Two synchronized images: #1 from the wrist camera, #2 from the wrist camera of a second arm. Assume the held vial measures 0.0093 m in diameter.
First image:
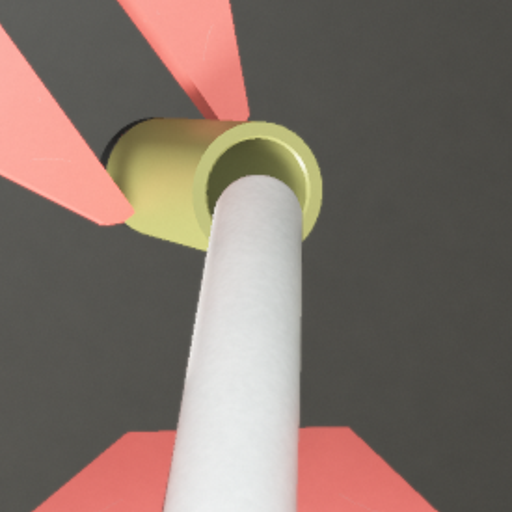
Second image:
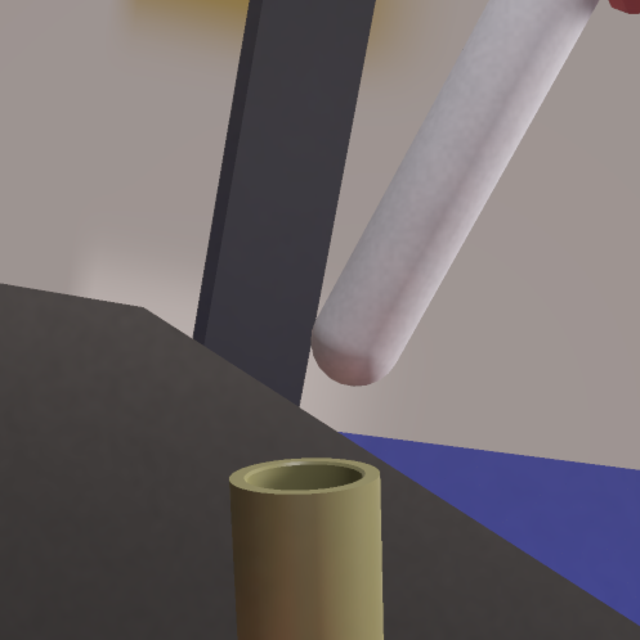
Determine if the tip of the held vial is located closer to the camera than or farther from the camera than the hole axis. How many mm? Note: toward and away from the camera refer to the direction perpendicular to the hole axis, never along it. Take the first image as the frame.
4.1 mm closer

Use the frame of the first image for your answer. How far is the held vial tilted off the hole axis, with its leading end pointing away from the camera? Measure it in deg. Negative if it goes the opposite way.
21

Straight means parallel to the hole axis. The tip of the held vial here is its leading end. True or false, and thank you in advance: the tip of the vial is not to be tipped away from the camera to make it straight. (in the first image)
True

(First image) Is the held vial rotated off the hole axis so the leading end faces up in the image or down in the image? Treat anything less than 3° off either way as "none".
Up
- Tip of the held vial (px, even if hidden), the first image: [259, 202]
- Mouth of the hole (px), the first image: [258, 192]
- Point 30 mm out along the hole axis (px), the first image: [377, 210]
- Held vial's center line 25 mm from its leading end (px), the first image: [249, 308]
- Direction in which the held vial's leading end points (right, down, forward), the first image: [0.01, -0.27, 0.96]
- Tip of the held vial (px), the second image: [334, 379]
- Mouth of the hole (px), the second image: [304, 474]
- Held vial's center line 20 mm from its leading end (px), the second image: [430, 207]
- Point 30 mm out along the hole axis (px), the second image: [294, 189]
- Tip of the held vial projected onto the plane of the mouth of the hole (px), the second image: [337, 479]
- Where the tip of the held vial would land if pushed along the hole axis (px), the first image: [224, 196]

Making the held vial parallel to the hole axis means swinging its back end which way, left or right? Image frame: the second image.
Left

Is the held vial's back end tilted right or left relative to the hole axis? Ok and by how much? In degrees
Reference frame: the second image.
30° right
